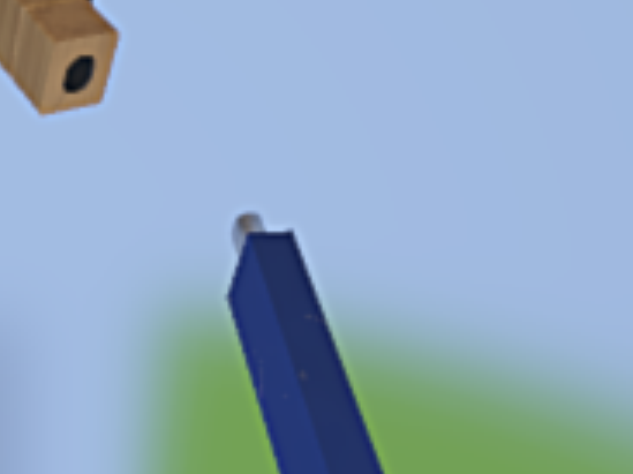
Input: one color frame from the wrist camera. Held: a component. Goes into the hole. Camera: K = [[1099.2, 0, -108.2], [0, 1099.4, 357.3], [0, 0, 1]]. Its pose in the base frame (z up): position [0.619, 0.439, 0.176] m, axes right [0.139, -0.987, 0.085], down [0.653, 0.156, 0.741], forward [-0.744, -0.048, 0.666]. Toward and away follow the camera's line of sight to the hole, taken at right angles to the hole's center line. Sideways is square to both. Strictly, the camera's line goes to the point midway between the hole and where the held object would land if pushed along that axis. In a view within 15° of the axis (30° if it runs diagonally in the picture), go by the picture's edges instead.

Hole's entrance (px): (79, 74)
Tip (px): (245, 226)
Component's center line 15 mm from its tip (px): (282, 335)
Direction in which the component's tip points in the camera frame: [-0.02, -0.75, 0.66]
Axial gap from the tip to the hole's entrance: 22.6 mm
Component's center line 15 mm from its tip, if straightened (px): (339, 328)
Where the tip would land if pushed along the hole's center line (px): (129, 98)
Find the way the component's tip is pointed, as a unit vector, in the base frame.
[-0.98, -0.13, -0.12]
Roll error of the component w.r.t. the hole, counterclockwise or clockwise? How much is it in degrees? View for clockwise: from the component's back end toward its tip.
Can't tell exactly from this view: probably between 24° clockwise and 9° counterclockwise. A closer look or another angle would help.
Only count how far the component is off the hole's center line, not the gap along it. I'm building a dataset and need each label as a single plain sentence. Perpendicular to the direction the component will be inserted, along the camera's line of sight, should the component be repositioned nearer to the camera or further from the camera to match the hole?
It should be repositioned nearer to the camera.
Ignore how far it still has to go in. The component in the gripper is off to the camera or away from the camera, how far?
Away from the camera, 8.8 mm.
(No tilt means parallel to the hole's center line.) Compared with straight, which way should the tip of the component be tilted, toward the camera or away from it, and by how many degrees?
Toward the camera, 16°
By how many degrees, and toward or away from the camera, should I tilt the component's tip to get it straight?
16 degrees, toward the camera.
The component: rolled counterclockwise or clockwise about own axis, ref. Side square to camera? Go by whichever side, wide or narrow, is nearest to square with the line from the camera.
Clockwise
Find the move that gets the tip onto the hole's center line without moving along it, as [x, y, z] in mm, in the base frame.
[2.8, 6.8, -5.5]
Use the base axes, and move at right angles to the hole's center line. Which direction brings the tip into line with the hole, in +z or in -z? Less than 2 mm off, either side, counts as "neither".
-z
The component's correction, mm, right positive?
-2.3 mm
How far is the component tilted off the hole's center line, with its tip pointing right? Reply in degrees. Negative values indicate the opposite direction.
+16
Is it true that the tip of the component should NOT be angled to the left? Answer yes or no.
no
